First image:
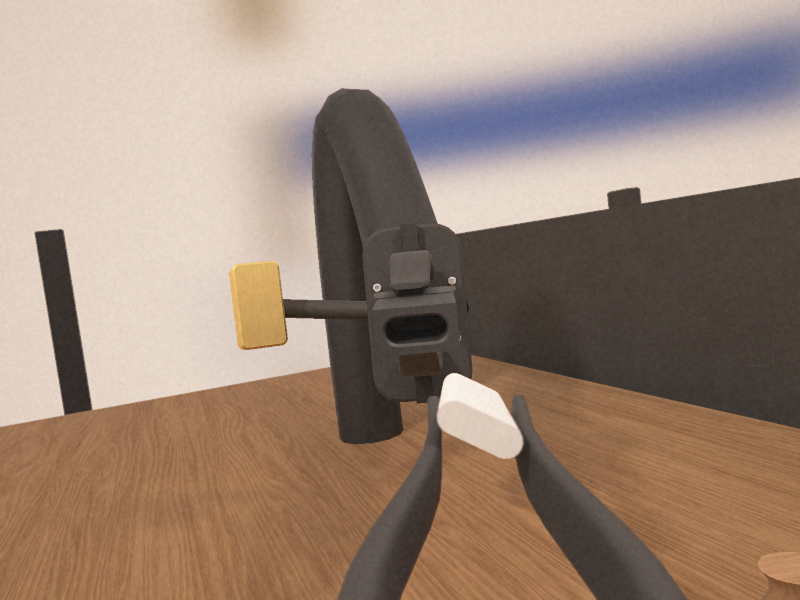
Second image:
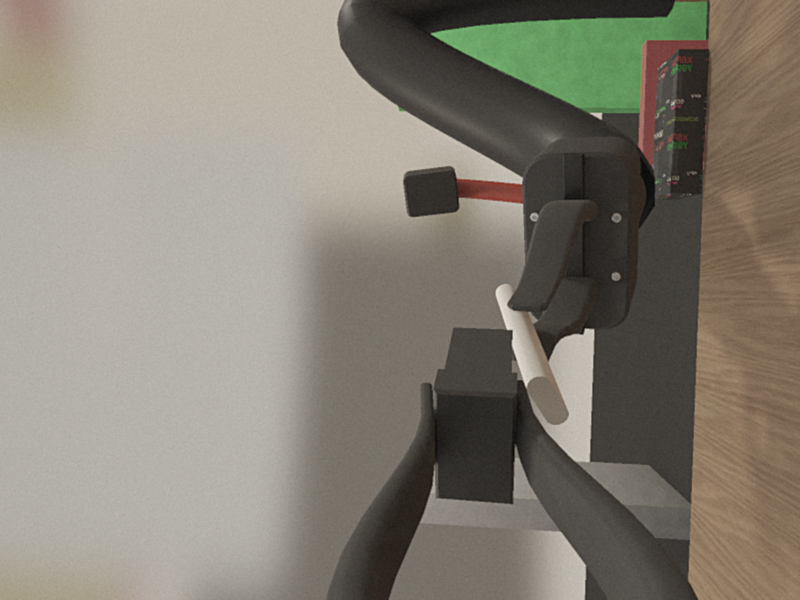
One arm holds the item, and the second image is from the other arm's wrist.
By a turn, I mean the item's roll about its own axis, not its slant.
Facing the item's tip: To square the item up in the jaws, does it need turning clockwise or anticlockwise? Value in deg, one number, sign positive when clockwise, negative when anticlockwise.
+26
